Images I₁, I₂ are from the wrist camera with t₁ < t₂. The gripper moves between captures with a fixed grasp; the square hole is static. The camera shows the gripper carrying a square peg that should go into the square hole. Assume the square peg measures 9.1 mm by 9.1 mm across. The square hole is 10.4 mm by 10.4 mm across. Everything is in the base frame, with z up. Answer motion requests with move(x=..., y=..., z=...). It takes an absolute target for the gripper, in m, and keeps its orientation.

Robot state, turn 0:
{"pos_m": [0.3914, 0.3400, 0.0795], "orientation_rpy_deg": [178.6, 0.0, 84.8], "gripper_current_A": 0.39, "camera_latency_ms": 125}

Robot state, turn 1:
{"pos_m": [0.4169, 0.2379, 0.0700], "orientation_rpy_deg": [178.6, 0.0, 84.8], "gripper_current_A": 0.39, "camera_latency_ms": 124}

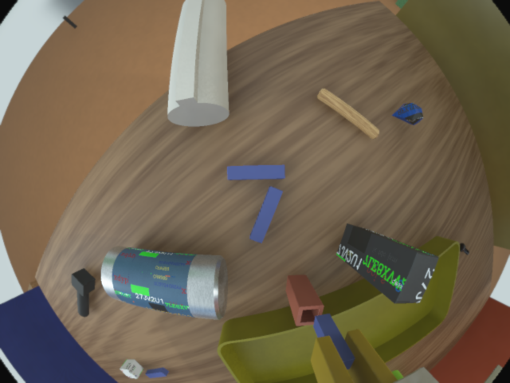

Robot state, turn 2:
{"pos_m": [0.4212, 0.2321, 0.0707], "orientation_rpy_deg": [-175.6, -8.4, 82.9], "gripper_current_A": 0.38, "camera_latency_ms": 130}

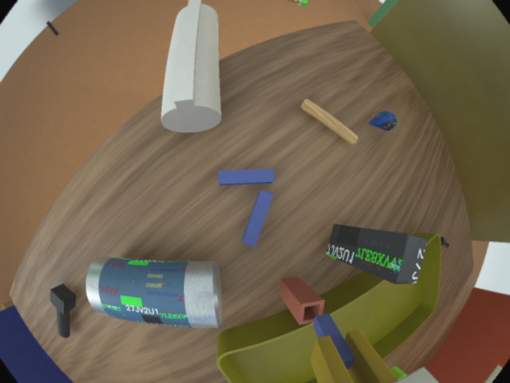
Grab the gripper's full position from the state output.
[0.4212, 0.2321, 0.0707]
